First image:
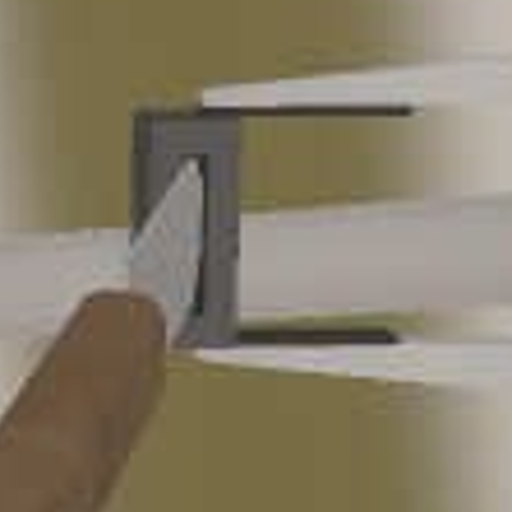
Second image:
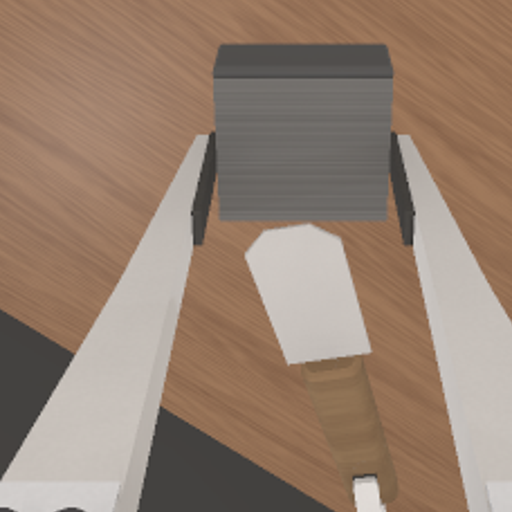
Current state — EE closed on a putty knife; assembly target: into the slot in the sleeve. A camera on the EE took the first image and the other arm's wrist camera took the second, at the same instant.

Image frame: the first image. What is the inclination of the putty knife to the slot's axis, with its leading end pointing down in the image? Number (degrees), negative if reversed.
-12

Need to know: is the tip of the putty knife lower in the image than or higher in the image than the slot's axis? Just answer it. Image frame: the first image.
higher

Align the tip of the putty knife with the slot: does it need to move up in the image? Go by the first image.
no

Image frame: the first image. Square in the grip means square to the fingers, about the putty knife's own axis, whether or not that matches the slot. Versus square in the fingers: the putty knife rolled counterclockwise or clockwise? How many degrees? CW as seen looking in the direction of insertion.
counterclockwise, 2 degrees
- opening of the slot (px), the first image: (194, 237)
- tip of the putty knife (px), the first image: (199, 217)
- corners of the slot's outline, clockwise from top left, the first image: (184, 155), (209, 155), (204, 317), (179, 317)
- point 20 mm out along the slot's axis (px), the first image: (208, 252)
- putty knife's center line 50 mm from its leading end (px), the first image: (138, 321)
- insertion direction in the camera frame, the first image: [0.00, -0.28, 0.96]
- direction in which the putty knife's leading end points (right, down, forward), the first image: [0.29, -0.45, 0.84]
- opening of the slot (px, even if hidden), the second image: (303, 203)
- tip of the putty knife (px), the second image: (286, 227)
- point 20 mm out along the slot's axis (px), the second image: (303, 270)
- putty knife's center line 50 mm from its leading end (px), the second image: (323, 338)
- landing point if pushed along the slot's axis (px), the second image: (285, 203)
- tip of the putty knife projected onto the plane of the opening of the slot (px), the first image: (195, 213)
